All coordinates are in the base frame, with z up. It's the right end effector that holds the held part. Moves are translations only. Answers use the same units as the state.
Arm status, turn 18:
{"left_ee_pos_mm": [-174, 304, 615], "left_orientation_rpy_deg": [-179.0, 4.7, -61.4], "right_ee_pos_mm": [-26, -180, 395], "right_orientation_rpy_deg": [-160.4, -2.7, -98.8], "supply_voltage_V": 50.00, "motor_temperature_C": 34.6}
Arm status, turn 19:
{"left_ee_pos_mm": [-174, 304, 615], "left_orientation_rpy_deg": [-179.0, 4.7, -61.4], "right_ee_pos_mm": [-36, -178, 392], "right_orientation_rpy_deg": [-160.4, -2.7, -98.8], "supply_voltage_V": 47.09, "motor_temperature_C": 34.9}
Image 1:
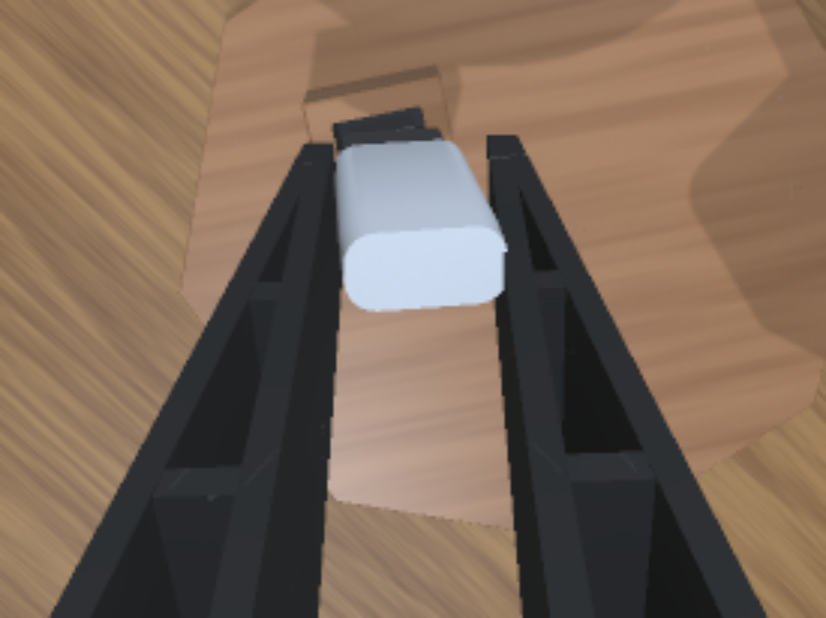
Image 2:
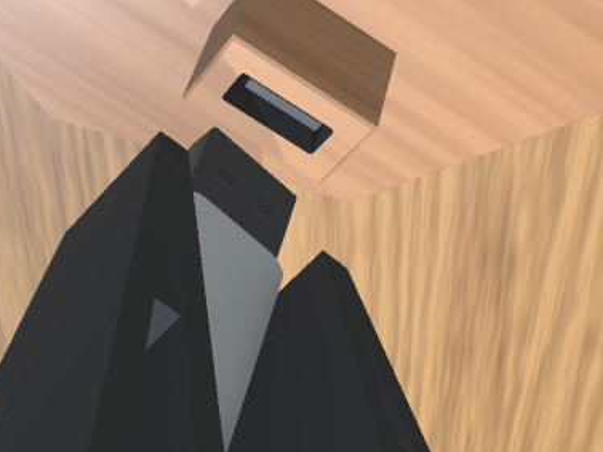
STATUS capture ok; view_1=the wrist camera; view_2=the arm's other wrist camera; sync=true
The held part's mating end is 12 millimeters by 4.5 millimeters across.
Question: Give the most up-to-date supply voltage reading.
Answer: 47.09 V

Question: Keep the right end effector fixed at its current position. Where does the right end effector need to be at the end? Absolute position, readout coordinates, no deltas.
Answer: [-36, -178, 392]
